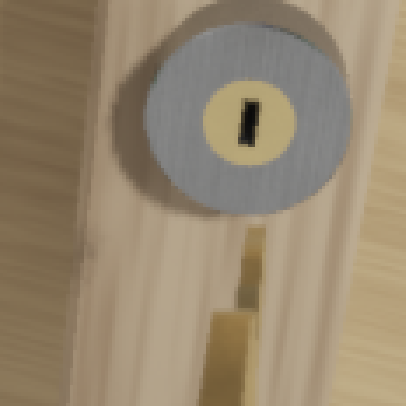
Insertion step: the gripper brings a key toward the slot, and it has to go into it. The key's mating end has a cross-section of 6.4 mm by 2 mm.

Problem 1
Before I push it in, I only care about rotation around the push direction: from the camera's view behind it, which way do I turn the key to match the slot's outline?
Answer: Clockwise

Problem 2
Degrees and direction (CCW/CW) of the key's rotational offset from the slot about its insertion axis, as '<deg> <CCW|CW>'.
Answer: 9 CCW

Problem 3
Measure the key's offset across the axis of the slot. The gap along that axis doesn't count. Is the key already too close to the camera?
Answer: Yes

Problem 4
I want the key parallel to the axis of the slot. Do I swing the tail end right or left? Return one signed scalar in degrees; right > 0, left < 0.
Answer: 2

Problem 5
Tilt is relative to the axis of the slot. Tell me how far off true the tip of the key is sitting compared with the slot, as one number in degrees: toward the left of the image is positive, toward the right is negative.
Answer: -2°
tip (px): [256, 234]
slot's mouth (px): [249, 122]
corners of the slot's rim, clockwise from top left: [244, 98], [261, 100], [255, 146], [237, 144]
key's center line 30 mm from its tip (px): [239, 399]
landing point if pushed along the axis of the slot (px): [260, 106]
